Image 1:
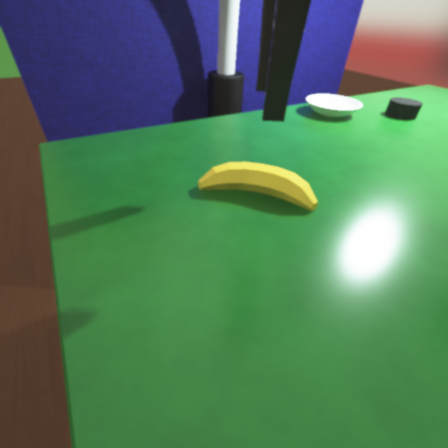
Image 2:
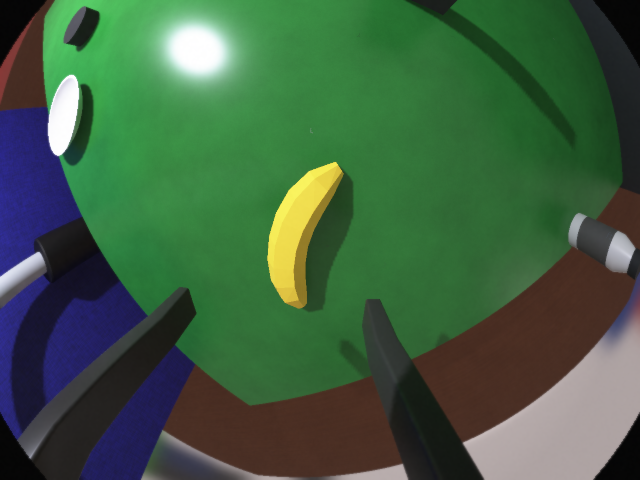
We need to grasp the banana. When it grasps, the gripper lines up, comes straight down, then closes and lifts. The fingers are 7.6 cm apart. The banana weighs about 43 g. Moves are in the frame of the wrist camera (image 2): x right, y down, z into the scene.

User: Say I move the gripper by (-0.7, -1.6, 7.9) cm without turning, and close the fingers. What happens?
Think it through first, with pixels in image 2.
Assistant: Open fingertips: (237, 255) and (335, 259)
Their height above the table: 0.5 cm
Way in: clear.
The fingers overlap it by 1.9 cm from their tips.
Width at the pads: 2.8 cm
Once gripped, the pads press on it about 5° from head-on.
Weight: about 43 g
Center of mass: (295, 242), 1.6 cm horizontally from the middle of where it's gripped
The pads can hold that.
Answer: It's held firmly, and lifts cleanly.

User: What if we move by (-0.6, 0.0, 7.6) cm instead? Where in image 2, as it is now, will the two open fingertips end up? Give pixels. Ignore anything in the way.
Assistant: (236, 276) and (335, 280)

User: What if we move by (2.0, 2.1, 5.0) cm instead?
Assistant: (262, 315) and (378, 318)
